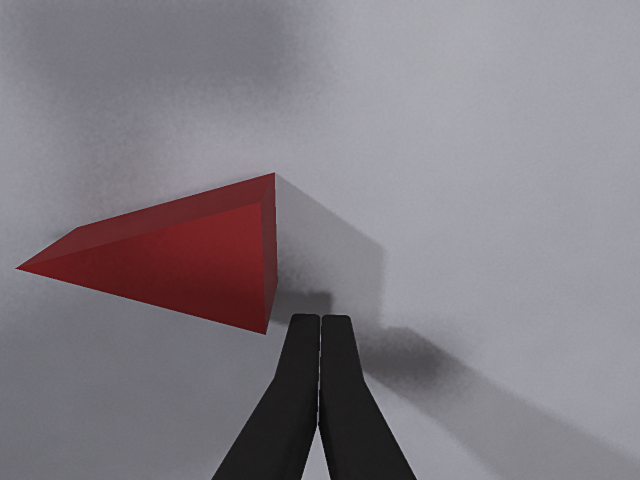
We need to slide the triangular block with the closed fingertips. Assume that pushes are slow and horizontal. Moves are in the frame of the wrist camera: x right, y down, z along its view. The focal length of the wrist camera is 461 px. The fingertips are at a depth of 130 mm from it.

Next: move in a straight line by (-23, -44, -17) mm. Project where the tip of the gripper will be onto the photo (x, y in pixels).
(225, 173)

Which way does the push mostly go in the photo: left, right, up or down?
up

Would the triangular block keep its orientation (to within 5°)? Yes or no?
No
